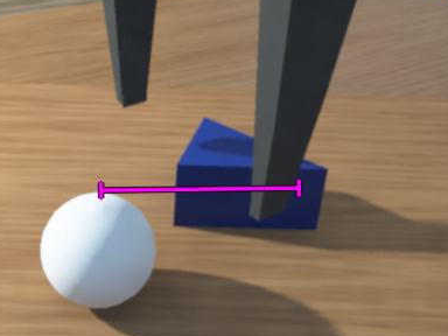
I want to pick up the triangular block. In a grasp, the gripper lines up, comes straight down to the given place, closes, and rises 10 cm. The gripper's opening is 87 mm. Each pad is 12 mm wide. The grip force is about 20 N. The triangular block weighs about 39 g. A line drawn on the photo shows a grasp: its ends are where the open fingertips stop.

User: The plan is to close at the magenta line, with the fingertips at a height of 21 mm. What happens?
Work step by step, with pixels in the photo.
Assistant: Open fingertips: (101, 190) and (299, 188)
Way in: a finger hits the triangular block at (304, 169).
Answer: A finger hits the triangular block on the way in.
